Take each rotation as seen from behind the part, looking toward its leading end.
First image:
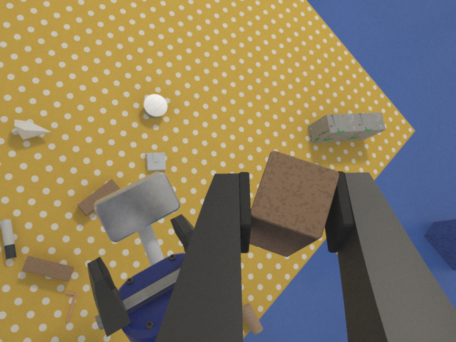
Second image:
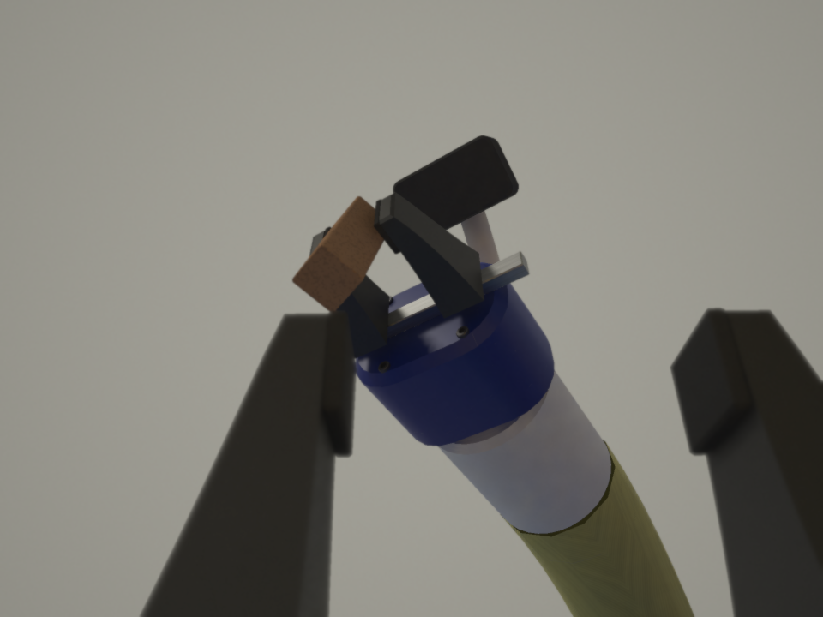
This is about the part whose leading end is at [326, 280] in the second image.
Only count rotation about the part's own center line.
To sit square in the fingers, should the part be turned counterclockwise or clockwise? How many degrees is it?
counterclockwise, 20°
